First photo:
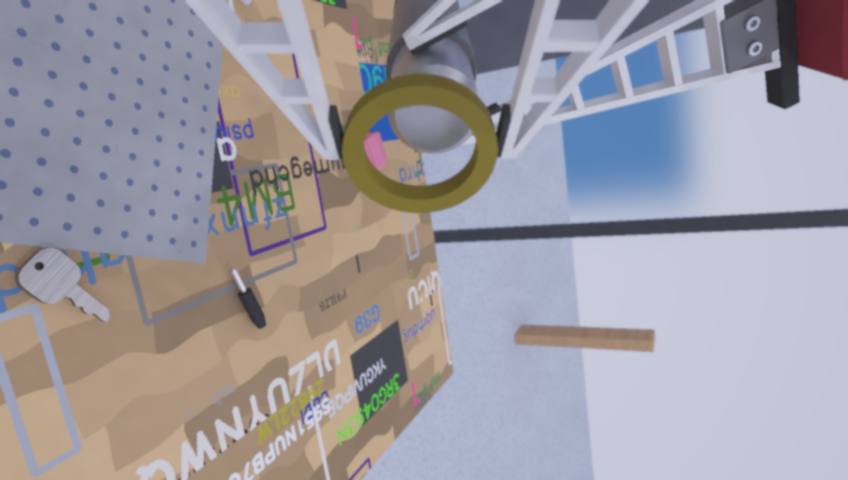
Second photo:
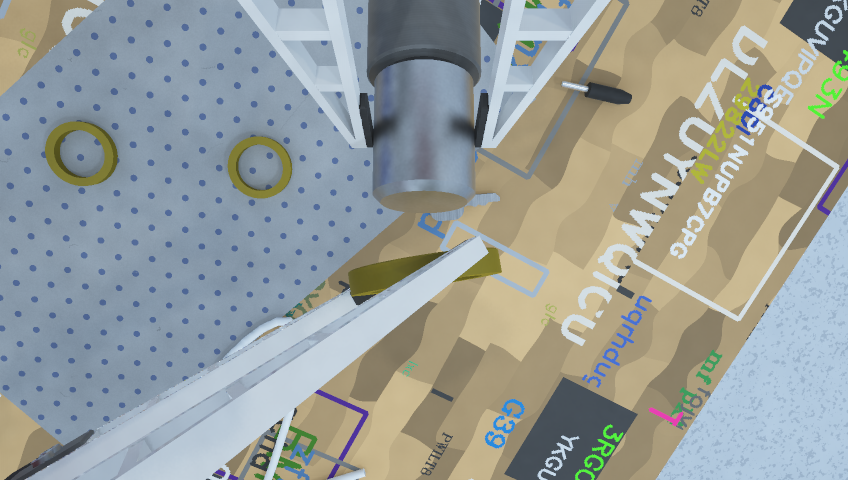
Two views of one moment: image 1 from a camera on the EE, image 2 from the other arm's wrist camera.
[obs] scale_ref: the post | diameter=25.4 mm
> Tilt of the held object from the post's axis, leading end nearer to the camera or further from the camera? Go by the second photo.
nearer
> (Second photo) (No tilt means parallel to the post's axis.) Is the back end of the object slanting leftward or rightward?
It slants rightward.
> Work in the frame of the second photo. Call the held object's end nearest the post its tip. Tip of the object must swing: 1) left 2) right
2
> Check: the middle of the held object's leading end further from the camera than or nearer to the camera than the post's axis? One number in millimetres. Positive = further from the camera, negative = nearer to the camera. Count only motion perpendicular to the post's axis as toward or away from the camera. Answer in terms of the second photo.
+4.3
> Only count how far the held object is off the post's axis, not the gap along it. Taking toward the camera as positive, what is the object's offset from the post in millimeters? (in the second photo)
-4.3 mm
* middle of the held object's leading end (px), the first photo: (419, 142)
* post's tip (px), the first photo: (434, 114)
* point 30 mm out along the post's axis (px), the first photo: (438, 167)
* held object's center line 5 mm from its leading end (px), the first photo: (420, 154)
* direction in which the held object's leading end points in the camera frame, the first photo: [-0.02, -0.72, 0.70]
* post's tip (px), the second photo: (424, 202)
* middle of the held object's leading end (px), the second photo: (423, 261)
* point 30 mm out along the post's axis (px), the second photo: (424, 326)
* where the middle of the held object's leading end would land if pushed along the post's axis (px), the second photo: (423, 207)
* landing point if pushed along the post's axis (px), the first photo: (419, 120)
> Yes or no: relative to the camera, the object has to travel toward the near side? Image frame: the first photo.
Yes
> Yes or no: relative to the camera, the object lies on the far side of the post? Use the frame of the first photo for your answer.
Yes
